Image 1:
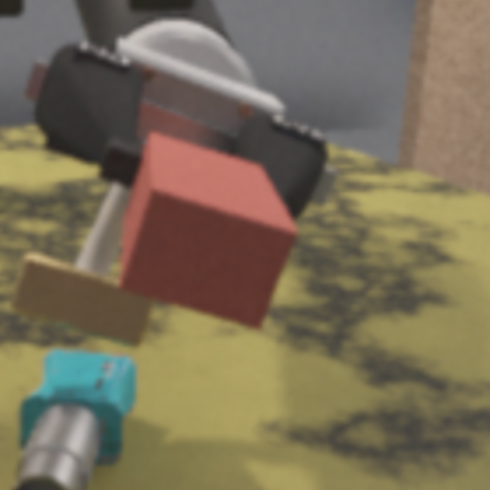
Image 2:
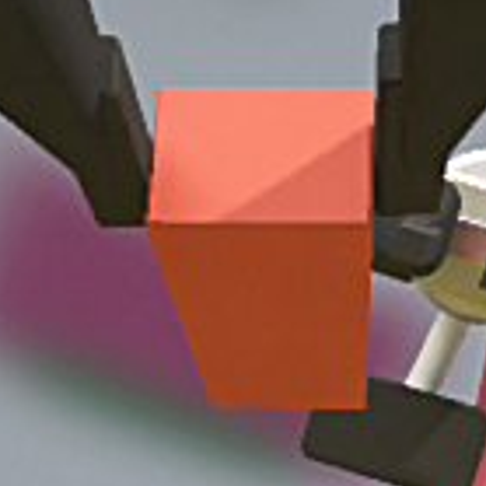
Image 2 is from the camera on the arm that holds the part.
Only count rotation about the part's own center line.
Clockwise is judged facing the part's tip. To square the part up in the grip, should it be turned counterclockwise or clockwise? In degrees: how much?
3 degrees clockwise
